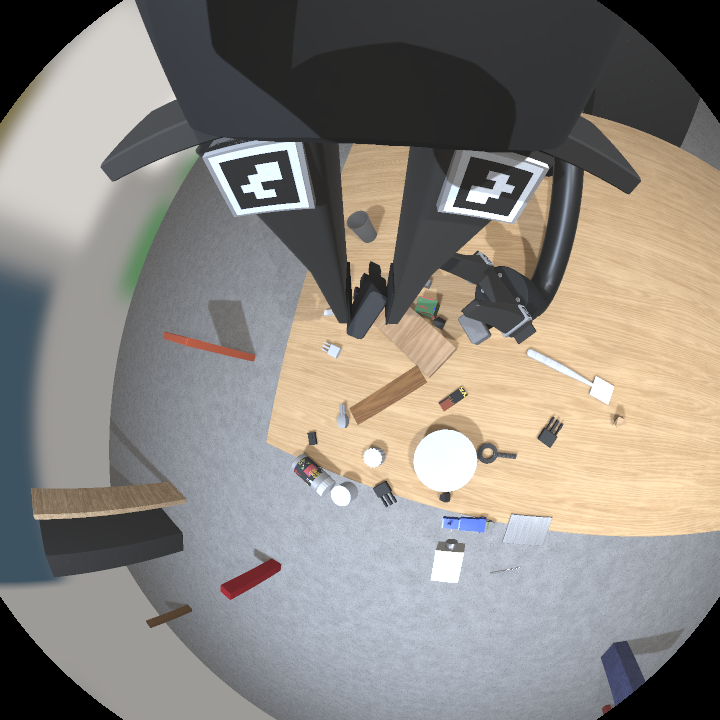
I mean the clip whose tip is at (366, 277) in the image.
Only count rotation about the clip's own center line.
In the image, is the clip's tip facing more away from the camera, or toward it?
Away
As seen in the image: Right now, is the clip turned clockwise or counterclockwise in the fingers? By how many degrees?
Clockwise, 27°
